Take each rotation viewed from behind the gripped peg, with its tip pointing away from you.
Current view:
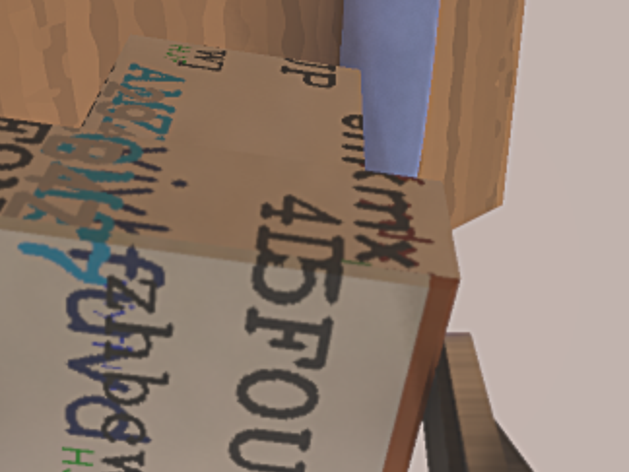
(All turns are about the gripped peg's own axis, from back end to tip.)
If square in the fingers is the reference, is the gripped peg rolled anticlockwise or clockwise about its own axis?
Clockwise

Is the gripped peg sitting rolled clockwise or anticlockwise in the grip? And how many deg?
Clockwise, 9°
